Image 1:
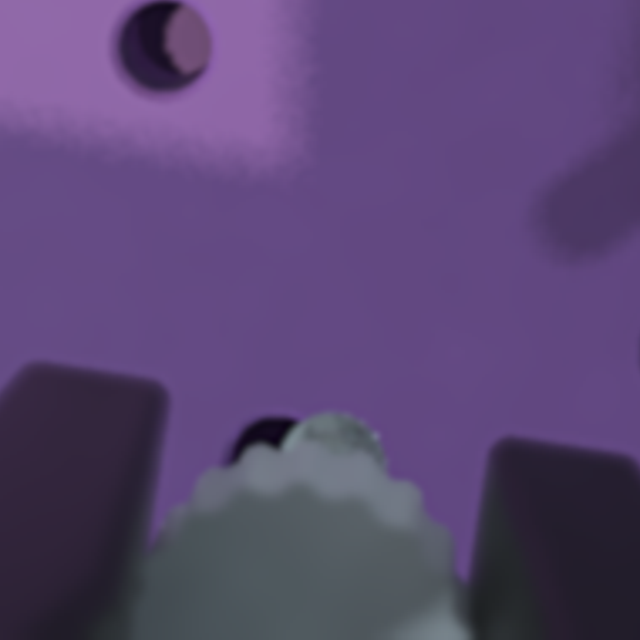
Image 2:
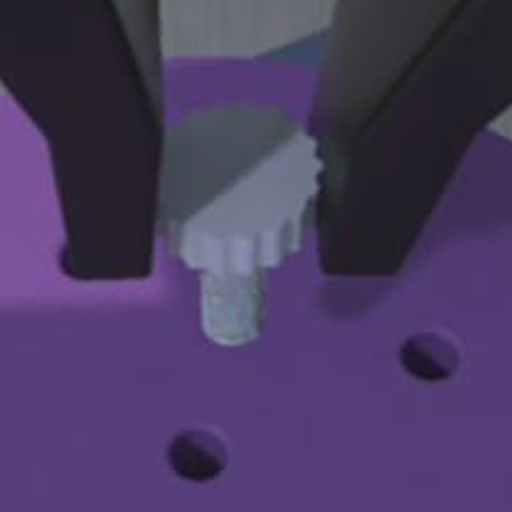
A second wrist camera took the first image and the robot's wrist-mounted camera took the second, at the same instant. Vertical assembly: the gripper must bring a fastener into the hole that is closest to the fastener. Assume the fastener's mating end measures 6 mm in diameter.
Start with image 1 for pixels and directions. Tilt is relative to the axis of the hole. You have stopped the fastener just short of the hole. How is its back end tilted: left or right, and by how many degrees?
Left, 5°

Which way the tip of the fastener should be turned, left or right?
It should be turned to the left.

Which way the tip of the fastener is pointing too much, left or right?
It points too much to the right.

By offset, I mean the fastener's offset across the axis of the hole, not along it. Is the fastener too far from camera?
No

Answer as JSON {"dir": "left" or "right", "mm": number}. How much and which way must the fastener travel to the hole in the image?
{"dir": "left", "mm": 3.4}
